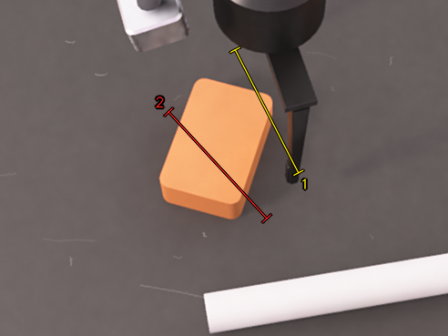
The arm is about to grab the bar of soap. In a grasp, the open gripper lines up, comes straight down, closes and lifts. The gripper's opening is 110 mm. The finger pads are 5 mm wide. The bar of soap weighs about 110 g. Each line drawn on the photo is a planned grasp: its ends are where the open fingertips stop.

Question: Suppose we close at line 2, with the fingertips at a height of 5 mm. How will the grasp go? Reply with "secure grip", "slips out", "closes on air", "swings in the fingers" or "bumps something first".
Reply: secure grip
